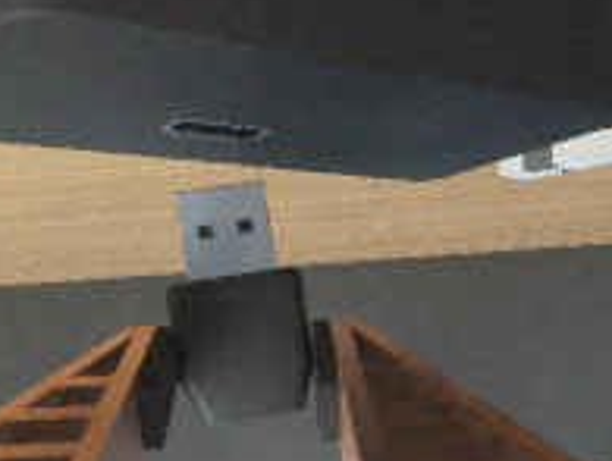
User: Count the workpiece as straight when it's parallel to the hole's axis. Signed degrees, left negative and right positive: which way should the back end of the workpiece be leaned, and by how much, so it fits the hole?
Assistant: -6°
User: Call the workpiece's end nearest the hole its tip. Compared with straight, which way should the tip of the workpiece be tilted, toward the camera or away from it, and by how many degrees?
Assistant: Away from the camera, 4°
